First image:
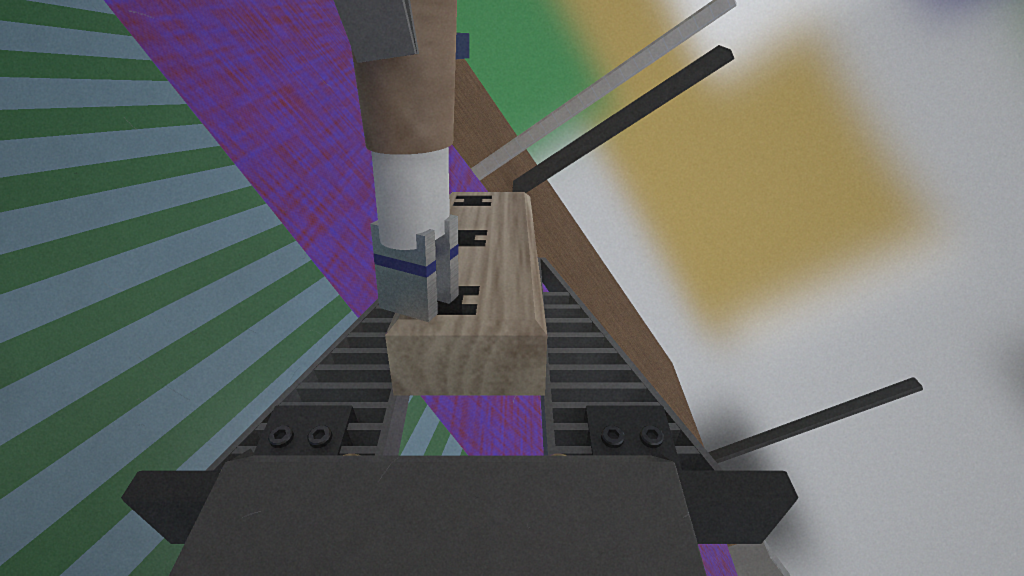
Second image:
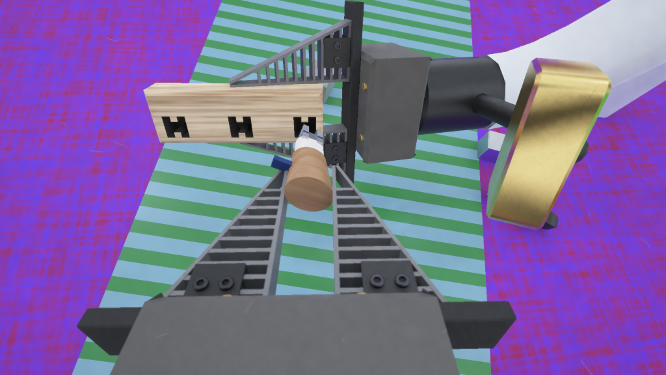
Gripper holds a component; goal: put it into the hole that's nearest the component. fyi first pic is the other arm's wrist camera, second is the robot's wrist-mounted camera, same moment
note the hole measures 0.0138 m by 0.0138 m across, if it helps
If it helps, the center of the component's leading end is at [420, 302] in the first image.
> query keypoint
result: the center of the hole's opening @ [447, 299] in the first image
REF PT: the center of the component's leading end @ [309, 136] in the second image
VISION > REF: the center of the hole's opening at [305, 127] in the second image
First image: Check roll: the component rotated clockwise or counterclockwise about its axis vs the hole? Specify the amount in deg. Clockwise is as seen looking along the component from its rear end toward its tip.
Clockwise, 24 degrees

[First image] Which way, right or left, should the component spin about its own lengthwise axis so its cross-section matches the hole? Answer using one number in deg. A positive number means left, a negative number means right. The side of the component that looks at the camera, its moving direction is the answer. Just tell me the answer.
-24

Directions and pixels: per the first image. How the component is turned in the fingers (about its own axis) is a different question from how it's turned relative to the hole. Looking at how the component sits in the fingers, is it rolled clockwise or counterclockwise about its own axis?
Clockwise

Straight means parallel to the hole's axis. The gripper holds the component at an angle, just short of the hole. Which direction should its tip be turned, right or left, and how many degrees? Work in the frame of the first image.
Right, 2 degrees

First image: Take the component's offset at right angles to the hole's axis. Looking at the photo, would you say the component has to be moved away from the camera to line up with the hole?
Yes

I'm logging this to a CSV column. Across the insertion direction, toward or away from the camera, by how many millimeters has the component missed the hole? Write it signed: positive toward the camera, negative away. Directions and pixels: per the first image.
1.4

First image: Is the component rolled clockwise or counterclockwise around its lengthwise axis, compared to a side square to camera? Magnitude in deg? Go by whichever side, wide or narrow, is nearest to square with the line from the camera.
Clockwise, 35 degrees

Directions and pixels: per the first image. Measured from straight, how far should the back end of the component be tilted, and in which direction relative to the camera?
3°, away from the camera
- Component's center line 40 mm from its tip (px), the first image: [409, 110]
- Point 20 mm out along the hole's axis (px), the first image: [441, 213]
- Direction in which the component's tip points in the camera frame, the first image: [-0.04, 0.87, 0.48]
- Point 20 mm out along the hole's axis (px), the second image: [303, 141]
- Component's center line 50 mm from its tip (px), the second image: [309, 173]
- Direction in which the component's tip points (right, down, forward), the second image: [-0.07, -0.51, 0.86]
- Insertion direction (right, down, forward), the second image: [-0.02, -0.55, 0.84]
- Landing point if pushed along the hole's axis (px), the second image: [309, 135]
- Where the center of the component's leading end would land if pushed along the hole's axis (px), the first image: [420, 305]
